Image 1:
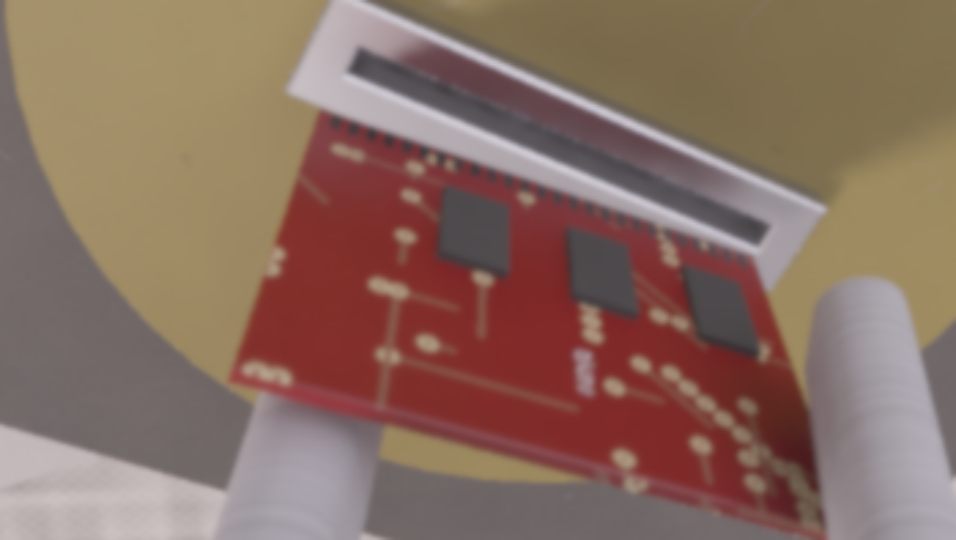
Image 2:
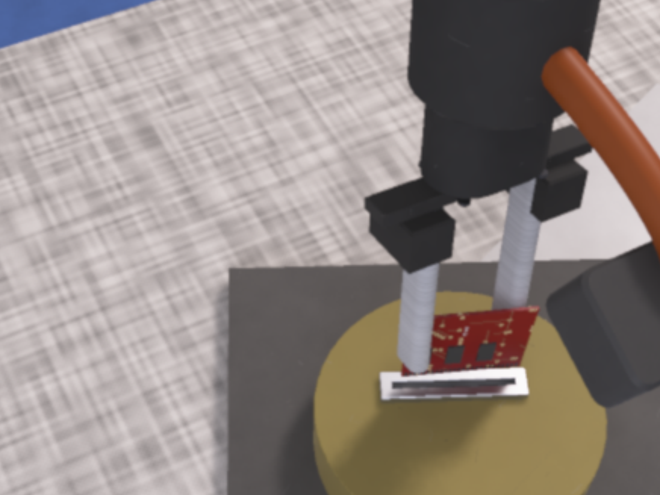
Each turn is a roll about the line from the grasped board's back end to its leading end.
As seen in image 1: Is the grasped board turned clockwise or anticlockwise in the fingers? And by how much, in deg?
22.4° clockwise

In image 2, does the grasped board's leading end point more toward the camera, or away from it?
Away
